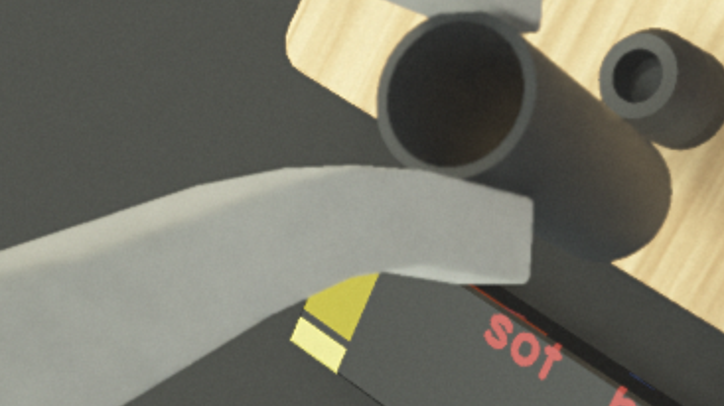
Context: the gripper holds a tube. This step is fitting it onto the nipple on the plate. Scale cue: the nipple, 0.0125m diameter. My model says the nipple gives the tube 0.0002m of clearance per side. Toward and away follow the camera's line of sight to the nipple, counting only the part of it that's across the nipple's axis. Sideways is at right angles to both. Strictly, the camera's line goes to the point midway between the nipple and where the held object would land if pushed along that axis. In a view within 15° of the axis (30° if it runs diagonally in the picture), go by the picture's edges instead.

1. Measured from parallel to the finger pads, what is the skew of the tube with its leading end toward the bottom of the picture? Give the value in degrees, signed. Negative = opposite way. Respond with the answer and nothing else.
+4
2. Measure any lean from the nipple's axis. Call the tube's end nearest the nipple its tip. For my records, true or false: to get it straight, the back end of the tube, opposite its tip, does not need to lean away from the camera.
False
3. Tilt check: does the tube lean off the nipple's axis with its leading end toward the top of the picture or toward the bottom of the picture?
down
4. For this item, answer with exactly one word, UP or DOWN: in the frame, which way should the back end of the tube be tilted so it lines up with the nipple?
DOWN
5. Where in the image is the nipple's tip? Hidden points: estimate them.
[637, 75]
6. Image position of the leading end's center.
[606, 195]
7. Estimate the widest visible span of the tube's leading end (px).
137 px
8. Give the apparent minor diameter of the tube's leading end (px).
126 px
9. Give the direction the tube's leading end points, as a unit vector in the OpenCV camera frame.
[0.38, 0.09, 0.92]
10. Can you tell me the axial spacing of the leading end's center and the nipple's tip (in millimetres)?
7 mm
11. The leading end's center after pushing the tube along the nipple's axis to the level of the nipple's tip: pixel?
[631, 203]
